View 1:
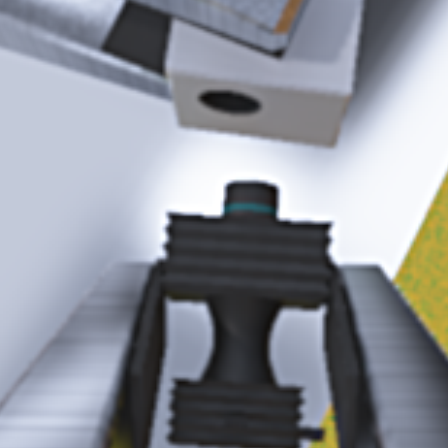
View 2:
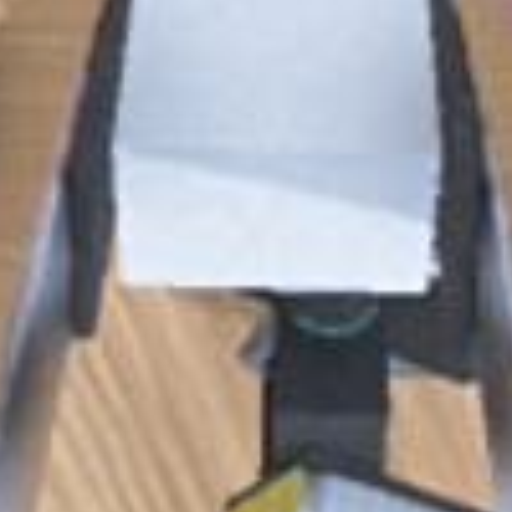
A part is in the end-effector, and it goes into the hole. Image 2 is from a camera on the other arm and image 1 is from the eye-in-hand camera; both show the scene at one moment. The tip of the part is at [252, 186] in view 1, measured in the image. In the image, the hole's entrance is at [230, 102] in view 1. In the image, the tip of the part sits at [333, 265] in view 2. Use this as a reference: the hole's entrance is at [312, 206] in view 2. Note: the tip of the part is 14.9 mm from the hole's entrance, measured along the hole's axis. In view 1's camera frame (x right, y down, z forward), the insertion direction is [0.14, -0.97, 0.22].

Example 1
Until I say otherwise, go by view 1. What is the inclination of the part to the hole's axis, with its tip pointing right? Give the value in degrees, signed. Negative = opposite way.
-4
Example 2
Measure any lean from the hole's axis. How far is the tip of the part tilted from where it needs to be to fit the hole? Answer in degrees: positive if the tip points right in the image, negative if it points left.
-4°
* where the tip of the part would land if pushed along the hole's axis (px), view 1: [264, 101]
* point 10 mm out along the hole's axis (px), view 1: [221, 158]
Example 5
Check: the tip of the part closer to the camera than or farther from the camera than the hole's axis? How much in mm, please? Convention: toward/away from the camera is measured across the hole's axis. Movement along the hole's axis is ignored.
2.9 mm closer
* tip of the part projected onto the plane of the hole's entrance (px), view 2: [339, 162]
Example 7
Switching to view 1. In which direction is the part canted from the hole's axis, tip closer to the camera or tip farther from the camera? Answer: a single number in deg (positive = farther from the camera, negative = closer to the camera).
0
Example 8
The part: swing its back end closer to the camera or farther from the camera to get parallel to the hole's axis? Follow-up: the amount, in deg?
0 degrees
